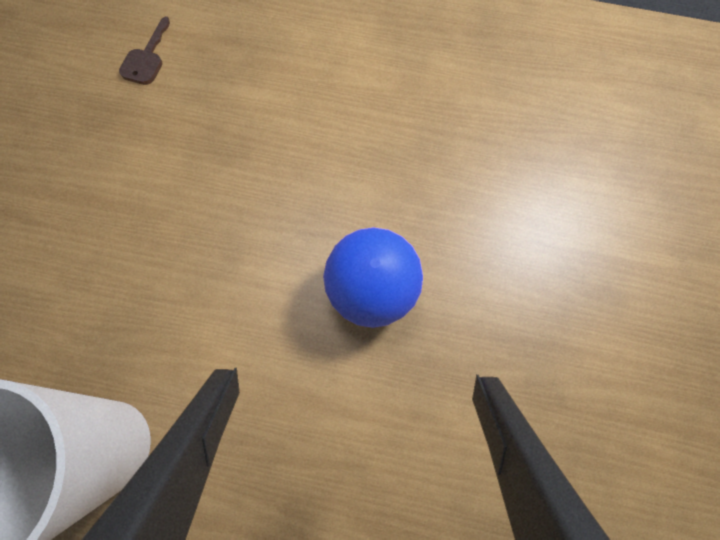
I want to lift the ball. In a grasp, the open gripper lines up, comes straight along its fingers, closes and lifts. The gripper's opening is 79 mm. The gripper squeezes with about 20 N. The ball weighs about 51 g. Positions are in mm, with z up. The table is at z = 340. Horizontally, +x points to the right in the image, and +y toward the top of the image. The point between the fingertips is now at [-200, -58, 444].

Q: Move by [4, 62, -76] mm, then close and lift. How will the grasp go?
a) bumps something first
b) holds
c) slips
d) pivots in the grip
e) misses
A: b

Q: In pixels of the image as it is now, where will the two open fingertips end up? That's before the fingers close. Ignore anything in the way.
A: [292, 267] and [434, 271]

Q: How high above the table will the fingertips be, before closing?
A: 27 mm
